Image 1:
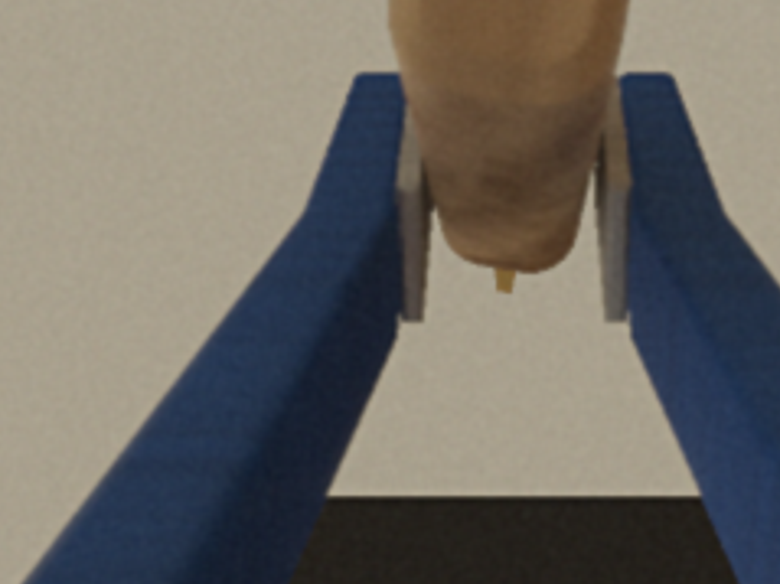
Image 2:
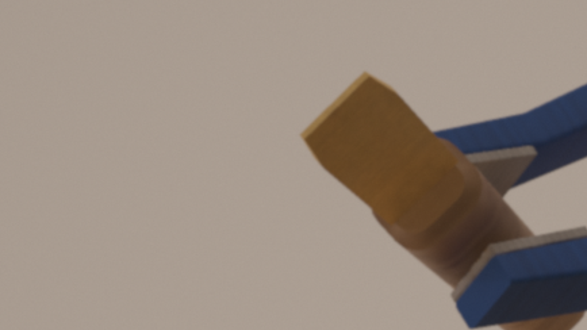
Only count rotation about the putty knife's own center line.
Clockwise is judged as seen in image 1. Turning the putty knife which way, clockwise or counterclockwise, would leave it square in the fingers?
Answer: counterclockwise
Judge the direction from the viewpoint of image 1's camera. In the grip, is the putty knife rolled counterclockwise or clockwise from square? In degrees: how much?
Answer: clockwise, 10 degrees
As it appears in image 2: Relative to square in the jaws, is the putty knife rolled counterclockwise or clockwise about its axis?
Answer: counterclockwise
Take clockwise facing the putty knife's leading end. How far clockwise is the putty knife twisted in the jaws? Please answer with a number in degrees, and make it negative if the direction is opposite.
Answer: -10
